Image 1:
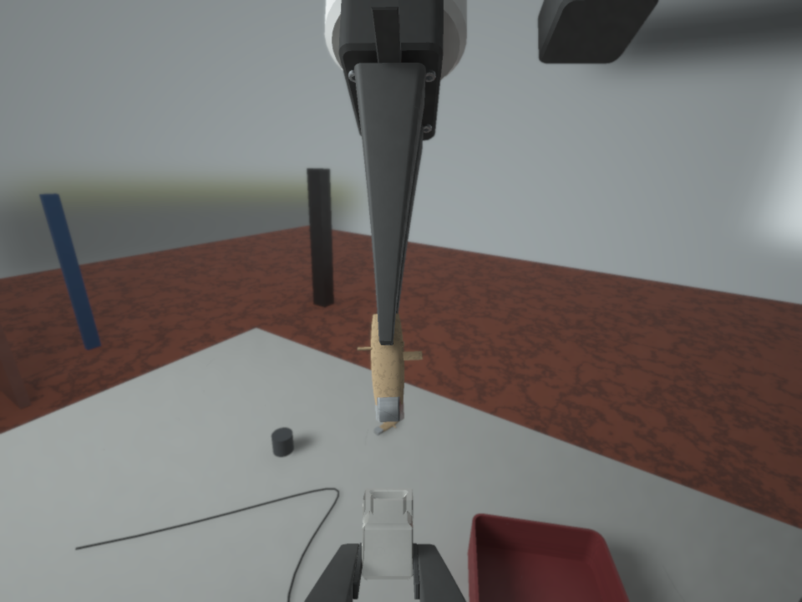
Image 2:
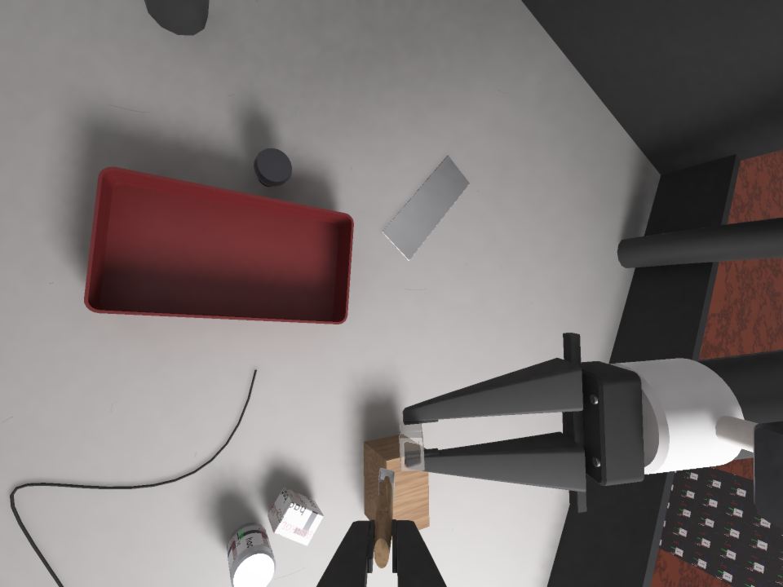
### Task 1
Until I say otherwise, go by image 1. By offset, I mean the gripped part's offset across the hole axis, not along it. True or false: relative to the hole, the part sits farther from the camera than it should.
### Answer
True
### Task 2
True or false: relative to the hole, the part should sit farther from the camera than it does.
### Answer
False
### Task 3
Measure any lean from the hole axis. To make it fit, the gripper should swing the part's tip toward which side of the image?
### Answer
Left
